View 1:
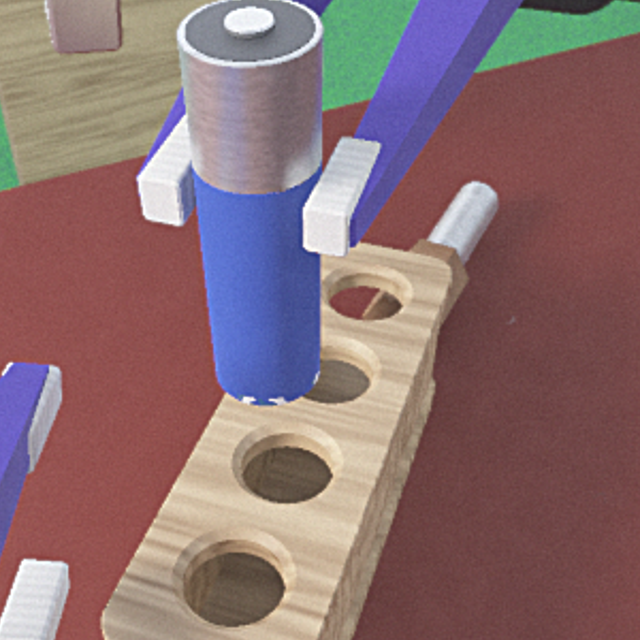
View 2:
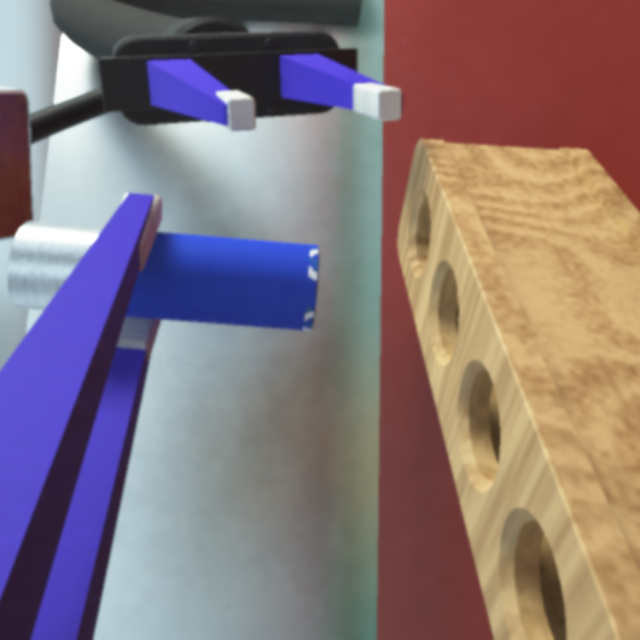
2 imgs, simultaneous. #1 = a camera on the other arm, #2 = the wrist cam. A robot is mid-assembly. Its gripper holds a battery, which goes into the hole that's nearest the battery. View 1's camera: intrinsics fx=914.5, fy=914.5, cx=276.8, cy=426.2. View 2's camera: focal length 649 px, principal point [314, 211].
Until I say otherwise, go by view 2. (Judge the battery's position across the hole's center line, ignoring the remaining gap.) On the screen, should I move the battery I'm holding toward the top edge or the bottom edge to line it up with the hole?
bottom

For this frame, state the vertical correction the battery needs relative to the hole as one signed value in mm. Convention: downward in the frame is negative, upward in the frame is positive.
-4.6 mm

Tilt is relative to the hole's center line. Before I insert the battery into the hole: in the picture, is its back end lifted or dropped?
Lifted

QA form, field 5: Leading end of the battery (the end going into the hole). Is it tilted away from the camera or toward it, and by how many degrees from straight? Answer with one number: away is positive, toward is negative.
-2°

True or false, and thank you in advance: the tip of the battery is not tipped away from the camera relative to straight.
True

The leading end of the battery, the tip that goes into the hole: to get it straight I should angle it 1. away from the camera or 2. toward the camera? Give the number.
1

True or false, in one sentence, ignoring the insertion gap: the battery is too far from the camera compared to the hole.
True, it is too far from the camera.

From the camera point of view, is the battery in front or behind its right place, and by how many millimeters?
Behind, 1.3 mm
